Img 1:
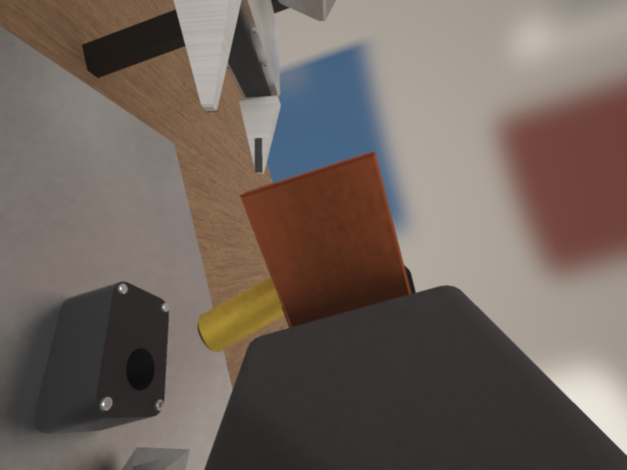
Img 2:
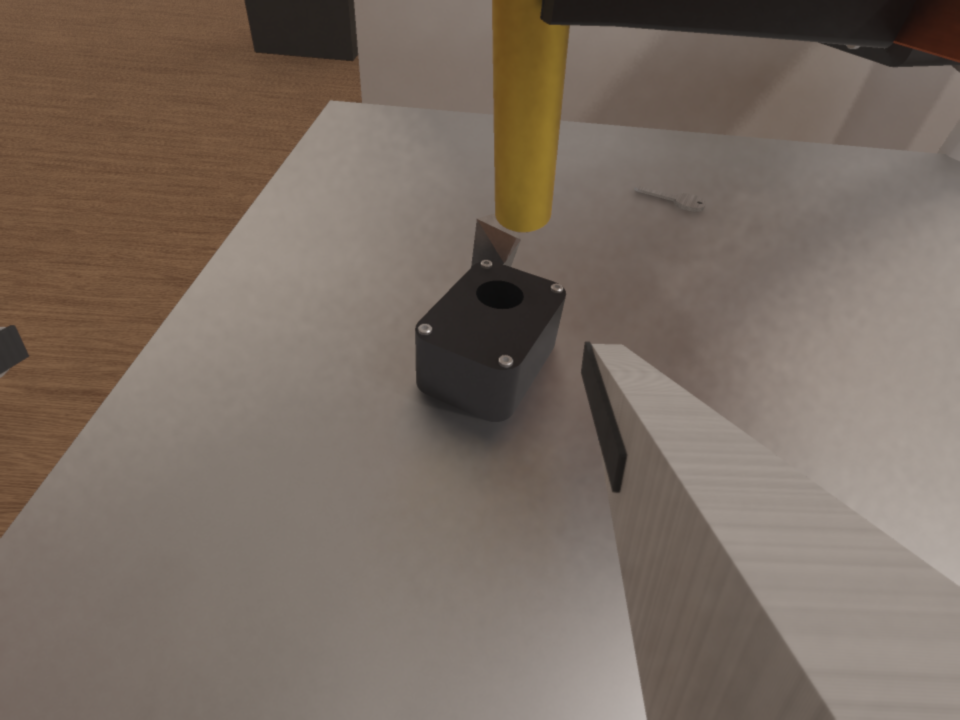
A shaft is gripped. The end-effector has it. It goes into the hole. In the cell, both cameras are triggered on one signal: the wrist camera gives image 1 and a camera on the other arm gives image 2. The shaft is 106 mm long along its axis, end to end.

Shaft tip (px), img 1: [207, 334]
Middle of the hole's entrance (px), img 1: [141, 368]
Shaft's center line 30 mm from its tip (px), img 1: [258, 306]
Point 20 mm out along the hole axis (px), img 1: [175, 359]
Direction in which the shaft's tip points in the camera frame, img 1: [-0.88, 0.48, -0.05]
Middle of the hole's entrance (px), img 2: [499, 294]
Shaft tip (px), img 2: [522, 216]
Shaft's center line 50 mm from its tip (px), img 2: [528, 87]
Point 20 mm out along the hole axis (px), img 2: [504, 256]
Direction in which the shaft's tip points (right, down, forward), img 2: [0.04, 0.56, 0.83]
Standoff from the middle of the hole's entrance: 42.9 mm
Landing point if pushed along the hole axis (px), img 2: [510, 306]
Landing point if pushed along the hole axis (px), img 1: [131, 356]
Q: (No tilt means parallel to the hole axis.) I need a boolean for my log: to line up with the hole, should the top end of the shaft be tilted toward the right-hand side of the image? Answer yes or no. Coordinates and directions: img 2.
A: yes
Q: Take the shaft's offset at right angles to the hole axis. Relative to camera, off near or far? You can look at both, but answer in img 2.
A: Near
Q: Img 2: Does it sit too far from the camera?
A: No.
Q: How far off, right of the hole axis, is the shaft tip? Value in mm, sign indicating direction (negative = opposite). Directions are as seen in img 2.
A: 5.3
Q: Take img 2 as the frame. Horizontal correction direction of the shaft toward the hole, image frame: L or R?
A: L
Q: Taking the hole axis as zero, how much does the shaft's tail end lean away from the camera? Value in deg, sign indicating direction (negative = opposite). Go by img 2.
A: -13
